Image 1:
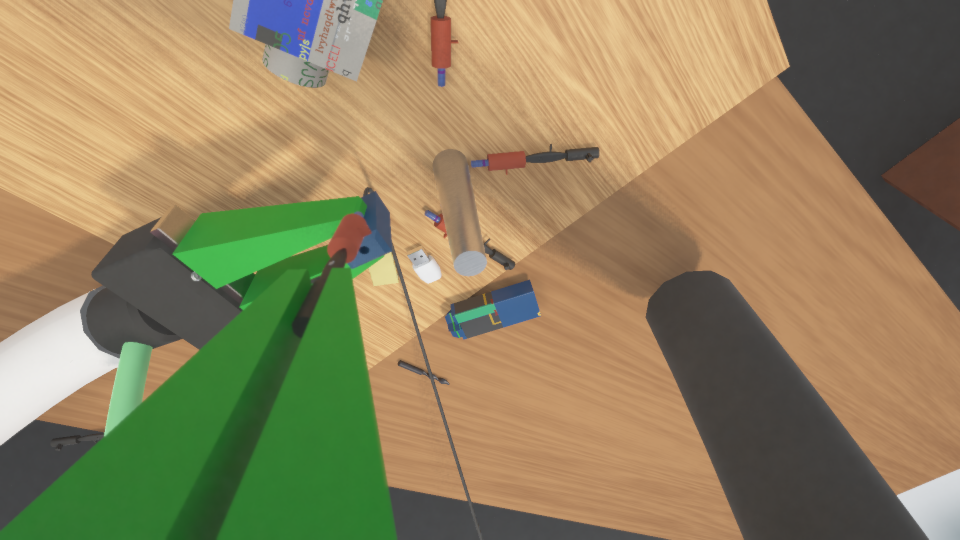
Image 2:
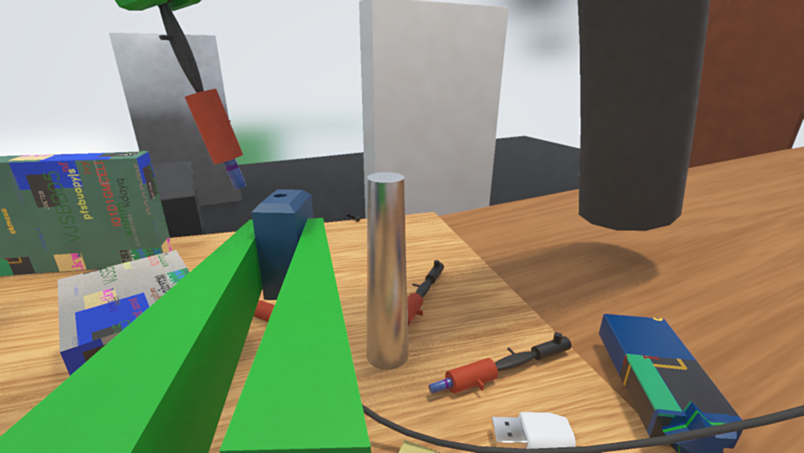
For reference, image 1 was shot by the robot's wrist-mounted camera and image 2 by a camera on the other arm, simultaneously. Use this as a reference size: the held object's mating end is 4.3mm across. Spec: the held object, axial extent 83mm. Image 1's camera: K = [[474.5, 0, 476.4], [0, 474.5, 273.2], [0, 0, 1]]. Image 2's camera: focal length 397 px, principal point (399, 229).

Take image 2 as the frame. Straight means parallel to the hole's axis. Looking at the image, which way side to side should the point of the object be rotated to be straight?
Left

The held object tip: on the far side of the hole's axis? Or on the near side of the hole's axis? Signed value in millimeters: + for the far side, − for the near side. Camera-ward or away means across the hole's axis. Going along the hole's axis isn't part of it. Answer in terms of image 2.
+13.6
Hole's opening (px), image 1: (364, 250)
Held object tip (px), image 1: (358, 216)
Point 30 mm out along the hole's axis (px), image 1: (363, 295)
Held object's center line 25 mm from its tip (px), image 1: (347, 240)
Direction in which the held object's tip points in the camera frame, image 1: [-0.05, -0.47, 0.88]
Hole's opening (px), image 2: (280, 195)
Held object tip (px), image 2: (240, 187)
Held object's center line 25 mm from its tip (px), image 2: (211, 119)
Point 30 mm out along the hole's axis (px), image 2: (270, 105)
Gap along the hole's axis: 0.6 mm
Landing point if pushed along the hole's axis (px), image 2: (240, 188)
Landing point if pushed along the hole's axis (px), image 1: (358, 215)
